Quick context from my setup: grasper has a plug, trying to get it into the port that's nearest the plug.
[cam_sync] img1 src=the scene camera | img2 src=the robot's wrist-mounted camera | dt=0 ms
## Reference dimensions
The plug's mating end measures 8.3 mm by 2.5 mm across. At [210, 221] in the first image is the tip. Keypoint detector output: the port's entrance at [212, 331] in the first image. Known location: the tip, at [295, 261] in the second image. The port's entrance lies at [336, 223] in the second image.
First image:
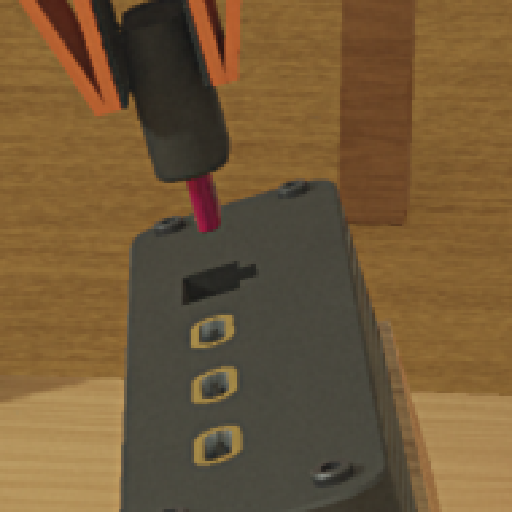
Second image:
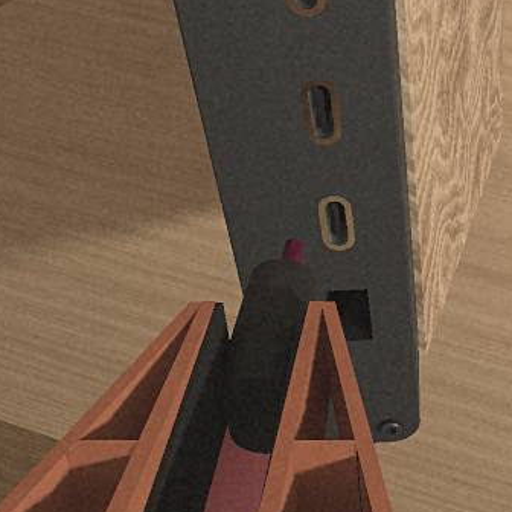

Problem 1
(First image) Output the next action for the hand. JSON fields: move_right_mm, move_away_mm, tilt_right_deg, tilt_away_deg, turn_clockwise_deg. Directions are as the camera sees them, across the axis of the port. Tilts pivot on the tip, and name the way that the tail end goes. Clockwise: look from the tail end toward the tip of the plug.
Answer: {"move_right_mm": -3.5, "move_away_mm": 5.8, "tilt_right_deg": -2, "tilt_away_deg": 2, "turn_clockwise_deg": -2}
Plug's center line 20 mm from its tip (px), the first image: [162, 48]
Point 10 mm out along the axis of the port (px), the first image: [186, 249]
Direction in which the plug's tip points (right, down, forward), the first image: [0.26, 0.88, 0.40]
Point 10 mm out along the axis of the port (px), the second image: [331, 270]
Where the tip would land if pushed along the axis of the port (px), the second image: [306, 196]
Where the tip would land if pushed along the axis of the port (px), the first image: [246, 336]

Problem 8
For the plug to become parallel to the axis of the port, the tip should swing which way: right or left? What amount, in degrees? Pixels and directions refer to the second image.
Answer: Left, 2 degrees

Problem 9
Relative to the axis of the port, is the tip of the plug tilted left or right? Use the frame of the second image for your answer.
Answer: Right
